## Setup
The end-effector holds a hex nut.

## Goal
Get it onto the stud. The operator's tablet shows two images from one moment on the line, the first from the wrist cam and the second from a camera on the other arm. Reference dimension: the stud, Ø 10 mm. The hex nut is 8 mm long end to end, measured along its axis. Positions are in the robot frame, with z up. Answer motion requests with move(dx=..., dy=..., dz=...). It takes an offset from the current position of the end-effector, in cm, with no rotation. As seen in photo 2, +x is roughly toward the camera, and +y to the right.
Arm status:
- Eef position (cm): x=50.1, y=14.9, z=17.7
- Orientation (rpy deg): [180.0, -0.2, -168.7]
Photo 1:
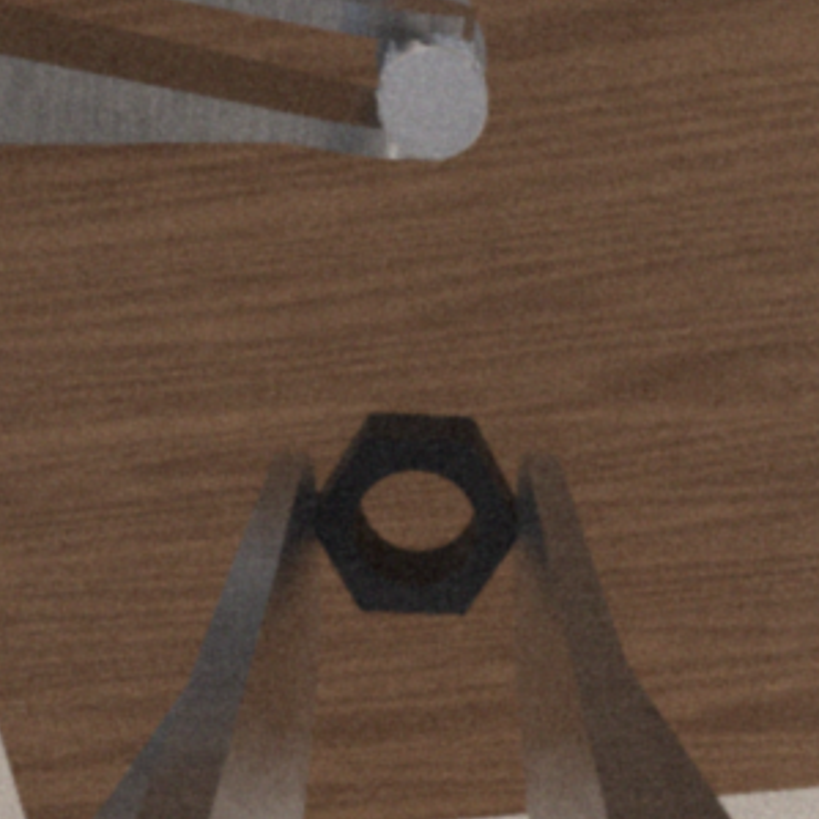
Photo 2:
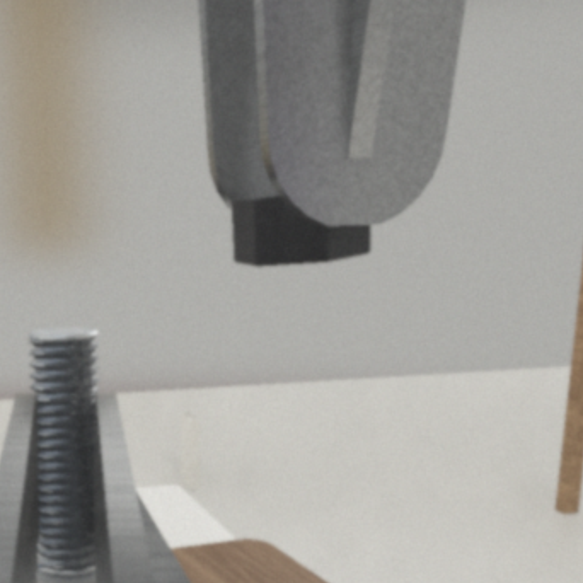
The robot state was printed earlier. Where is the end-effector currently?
x=50.1, y=14.9, z=17.7

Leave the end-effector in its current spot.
move(dx=0.0, dy=0.0, dz=0.0)
